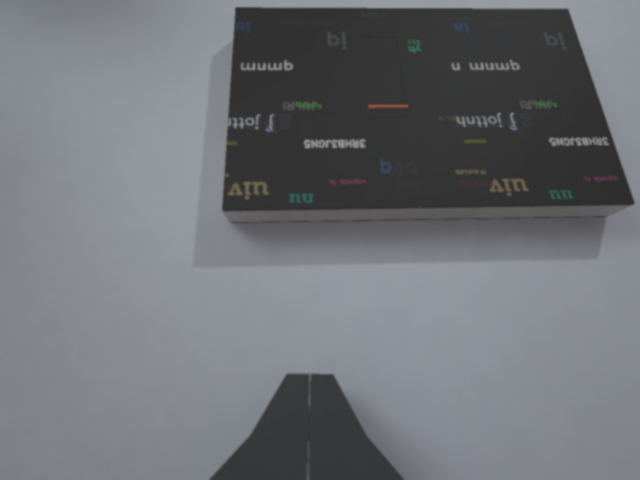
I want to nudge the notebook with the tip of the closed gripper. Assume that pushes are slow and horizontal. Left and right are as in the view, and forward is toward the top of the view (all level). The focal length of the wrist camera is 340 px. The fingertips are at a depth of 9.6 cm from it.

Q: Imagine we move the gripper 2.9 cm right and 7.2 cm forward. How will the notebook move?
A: It slides along with almost no turn.

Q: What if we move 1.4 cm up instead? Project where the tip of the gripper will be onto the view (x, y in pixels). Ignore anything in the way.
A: [310, 391]

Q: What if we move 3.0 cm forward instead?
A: [310, 279]
